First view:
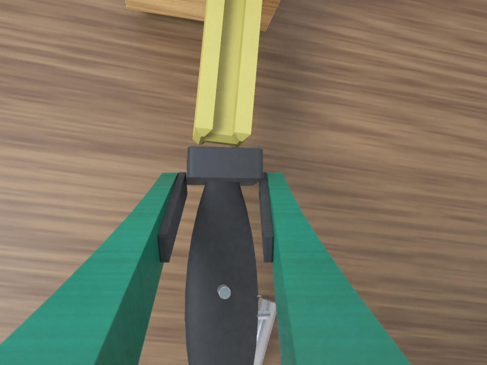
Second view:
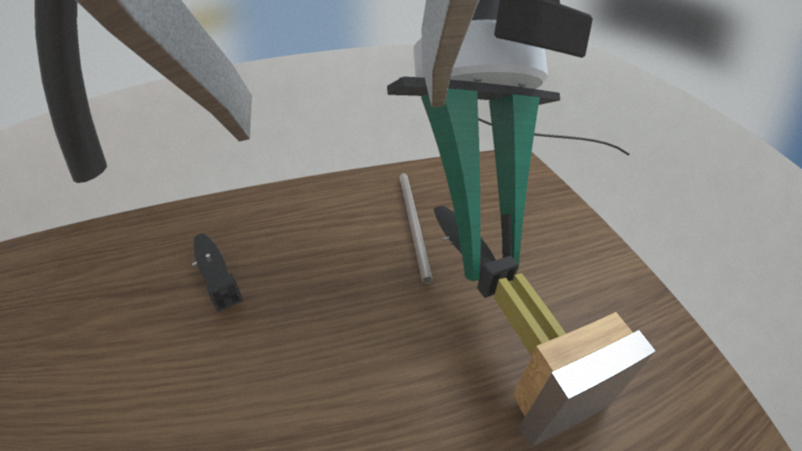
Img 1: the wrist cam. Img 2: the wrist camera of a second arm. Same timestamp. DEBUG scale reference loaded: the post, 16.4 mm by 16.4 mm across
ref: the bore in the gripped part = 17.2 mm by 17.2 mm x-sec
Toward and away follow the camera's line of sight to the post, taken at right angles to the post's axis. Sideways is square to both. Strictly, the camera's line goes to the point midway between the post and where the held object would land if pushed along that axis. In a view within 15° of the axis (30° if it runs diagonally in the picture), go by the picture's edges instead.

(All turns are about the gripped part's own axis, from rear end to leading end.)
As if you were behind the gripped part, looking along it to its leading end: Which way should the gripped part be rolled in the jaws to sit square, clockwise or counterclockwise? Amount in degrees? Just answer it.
8 deg counterclockwise
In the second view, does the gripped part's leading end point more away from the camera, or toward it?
toward
